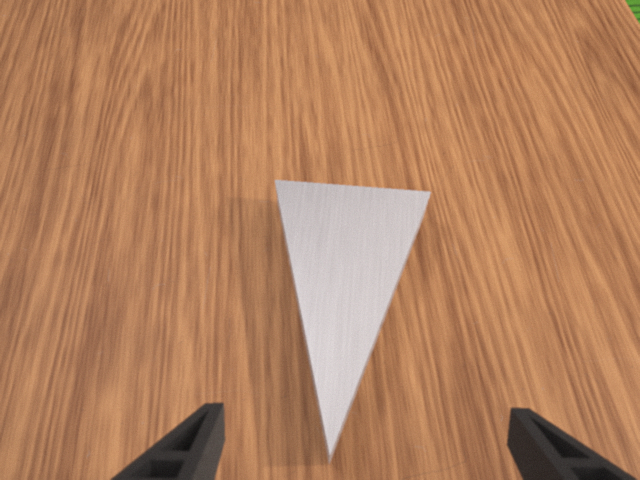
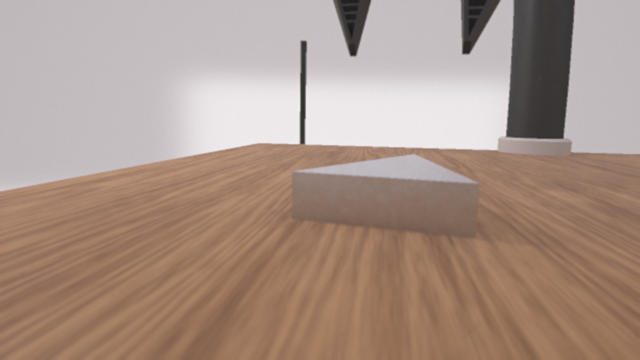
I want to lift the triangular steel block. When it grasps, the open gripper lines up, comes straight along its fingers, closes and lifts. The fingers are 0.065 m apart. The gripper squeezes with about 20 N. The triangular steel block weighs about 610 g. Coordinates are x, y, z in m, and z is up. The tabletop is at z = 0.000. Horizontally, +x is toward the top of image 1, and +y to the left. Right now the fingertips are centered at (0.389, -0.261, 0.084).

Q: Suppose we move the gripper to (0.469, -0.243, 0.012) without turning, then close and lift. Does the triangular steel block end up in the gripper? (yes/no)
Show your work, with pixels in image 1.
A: Open fingertips: (224, 265) and (377, 267)
Their height above the table: 0.012 m
Way in: a finger hits the triangular steel block at (387, 290).
Answer: no

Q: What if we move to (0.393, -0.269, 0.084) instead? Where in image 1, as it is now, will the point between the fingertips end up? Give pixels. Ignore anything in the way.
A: (399, 406)

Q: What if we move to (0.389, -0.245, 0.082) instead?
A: (295, 426)

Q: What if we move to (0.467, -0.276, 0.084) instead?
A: (401, 160)

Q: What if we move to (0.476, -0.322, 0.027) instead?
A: (496, 235)

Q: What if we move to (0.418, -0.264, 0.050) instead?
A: (362, 353)

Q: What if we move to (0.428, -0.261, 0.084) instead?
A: (359, 273)

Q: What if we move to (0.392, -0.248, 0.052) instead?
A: (309, 437)

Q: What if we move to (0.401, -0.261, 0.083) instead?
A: (363, 374)
